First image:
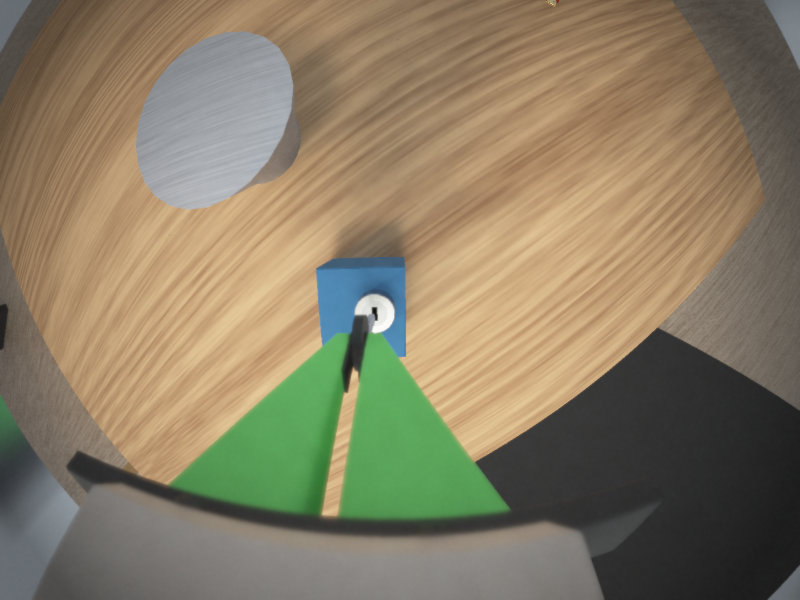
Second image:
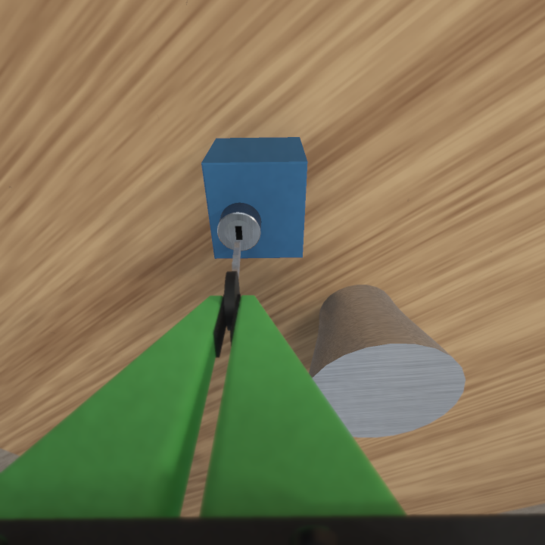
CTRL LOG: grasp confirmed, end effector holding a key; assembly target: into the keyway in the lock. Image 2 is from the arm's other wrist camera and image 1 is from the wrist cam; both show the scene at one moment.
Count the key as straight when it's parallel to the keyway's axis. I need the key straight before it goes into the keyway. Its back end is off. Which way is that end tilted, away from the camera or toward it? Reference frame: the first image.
Toward the camera.
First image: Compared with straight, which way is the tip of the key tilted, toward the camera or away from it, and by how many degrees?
Away from the camera, 3°
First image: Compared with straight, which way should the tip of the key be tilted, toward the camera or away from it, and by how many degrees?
Toward the camera, 3°
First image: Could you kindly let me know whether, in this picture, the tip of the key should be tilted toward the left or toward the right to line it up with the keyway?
The tip should be tilted toward the left.
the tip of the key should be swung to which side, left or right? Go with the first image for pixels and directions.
left
